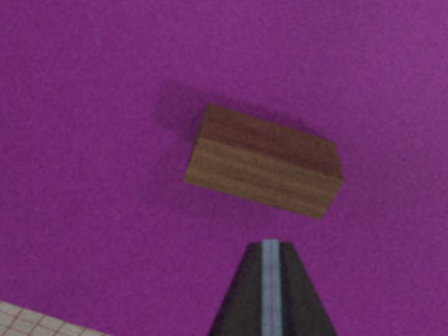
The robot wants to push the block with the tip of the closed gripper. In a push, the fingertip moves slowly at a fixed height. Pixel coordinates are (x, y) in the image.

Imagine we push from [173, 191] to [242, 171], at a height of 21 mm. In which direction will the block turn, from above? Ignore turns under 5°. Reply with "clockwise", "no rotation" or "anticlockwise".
clockwise
